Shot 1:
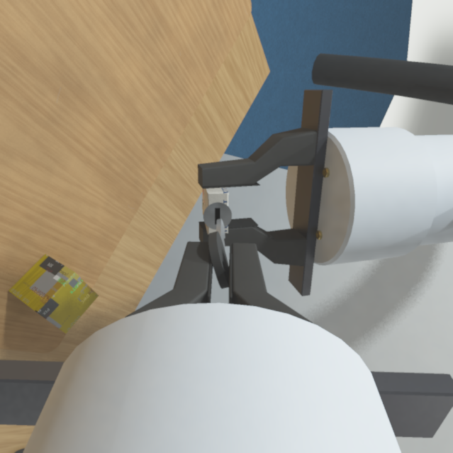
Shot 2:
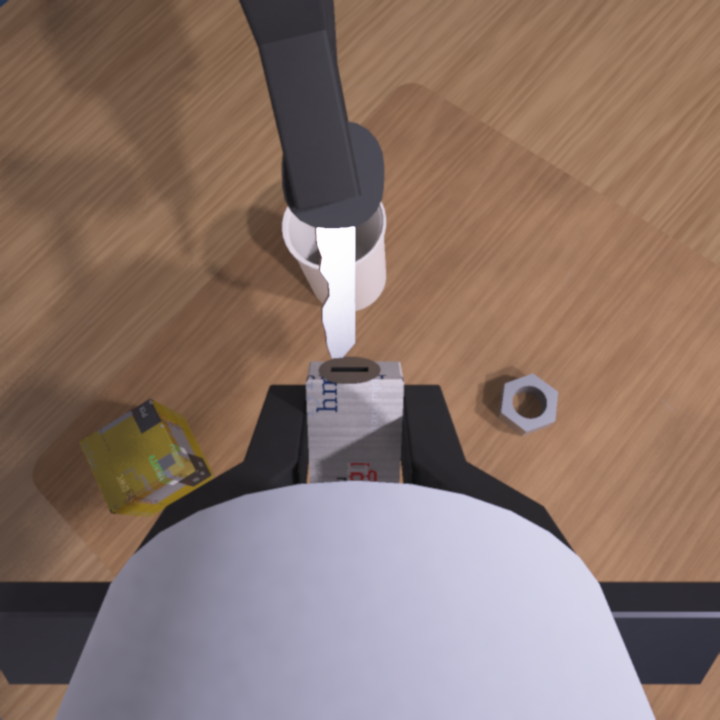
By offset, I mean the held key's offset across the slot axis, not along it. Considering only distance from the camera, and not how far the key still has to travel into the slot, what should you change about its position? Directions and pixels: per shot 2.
Move it farther from the camera

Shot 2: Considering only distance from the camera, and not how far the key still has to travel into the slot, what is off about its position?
It is too close to the camera

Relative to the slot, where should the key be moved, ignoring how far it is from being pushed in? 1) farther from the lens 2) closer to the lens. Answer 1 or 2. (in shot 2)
1

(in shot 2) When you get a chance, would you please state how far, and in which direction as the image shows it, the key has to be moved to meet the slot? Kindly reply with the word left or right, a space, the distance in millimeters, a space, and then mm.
right 3 mm

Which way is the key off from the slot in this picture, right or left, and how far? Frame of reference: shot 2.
Left, 3 mm

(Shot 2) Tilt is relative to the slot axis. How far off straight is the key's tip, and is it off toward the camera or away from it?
8°, toward the camera
